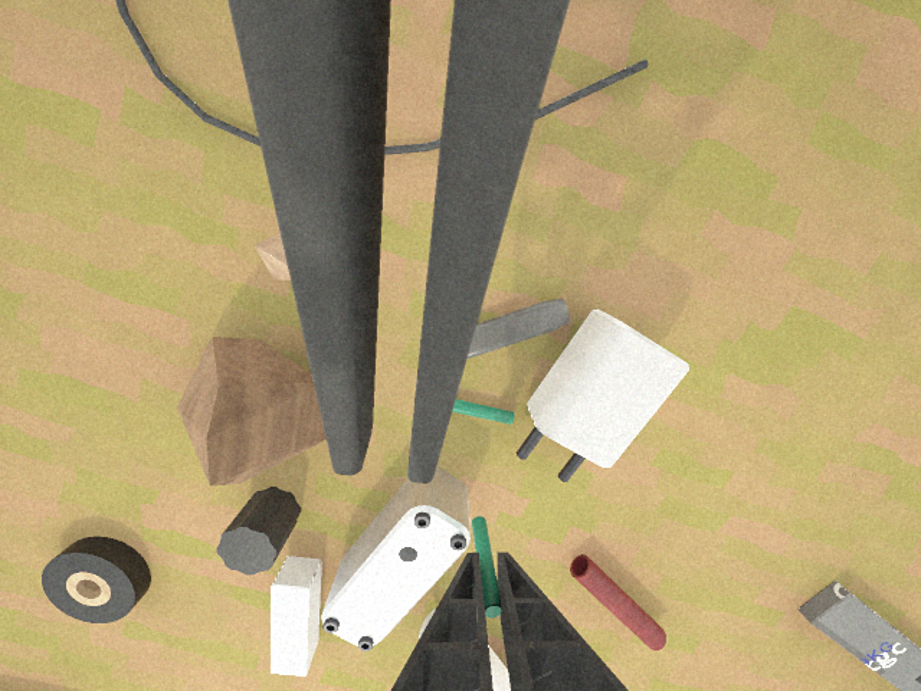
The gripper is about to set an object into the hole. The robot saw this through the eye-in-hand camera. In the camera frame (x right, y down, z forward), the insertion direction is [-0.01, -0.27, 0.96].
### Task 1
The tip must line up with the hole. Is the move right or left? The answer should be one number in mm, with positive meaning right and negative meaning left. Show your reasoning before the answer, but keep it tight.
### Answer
Tip at (478, 521), hole at (408, 554)
Gap along the axis ≈ 0.8 mm
Pushed straight in, it lands at (478, 519)
Its miss has a component of 68.8 px right
Scale that way ≈ 2.82 px/mm
Offset = 68.8 / 2.82 = 24.4 mm
Answer: -24.4

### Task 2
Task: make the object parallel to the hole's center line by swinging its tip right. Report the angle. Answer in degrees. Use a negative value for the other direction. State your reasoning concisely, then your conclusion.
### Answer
Tip at (478, 521)
30 mm back along its center line: (492, 605)
If it were straight, that would be at (484, 600)
The difference has a component of 7.7 px right
At about 3.66 px/mm, that's 7.7 / 3.66 = 2.1 mm
Its rear end leans asin(2.1 / 30) = 4° that way, so its tip points left
Answer: +4

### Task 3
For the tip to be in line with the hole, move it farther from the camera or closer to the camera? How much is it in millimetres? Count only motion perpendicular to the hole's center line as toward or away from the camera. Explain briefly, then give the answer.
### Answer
Tip at (478, 521), hole at (408, 554)
Gap along the axis ≈ 0.8 mm
Pushed straight in, it lands at (478, 519)
Its miss has a component of 37.7 px closer to the camera
Scale that way ≈ 2.33 px/mm
Offset = 37.7 / 2.33 = 16.2 mm
Answer: 16.2 mm farther

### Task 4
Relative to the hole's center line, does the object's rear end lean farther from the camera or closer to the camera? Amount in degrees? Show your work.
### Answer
If it were straight, the object would be seen about 41° from end-on
It's seen about 45° from end-on
Its rear end leans 45 - 41 = 4° farther from the camera, so its tip points closer to the camera
Answer: 4 deg farther
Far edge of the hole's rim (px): (408, 562)
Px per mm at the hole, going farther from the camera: 2.3
